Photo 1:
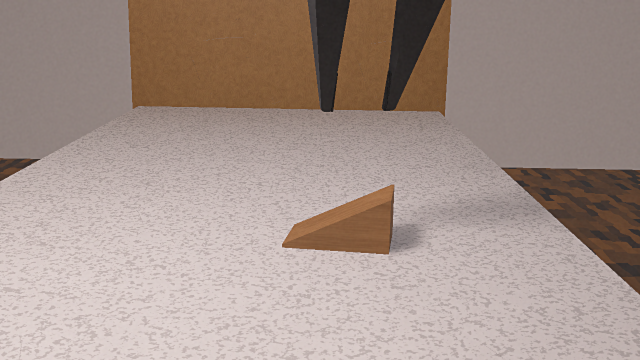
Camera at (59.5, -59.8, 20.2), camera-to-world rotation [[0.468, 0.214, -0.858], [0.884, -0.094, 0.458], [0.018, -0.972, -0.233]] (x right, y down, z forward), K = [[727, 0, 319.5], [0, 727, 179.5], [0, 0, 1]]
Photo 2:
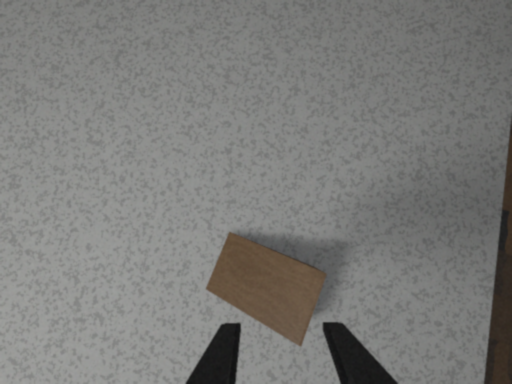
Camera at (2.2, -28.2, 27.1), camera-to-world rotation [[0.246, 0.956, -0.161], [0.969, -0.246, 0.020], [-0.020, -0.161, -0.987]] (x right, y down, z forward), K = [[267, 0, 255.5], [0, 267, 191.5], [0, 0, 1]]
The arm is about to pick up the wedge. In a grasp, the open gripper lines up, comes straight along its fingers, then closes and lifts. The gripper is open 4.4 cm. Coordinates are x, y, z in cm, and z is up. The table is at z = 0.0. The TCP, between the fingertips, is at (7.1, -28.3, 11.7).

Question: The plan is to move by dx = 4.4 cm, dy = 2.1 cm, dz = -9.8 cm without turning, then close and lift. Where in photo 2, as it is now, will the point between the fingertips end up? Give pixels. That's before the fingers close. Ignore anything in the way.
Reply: (309, 334)

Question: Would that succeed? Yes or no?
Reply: No
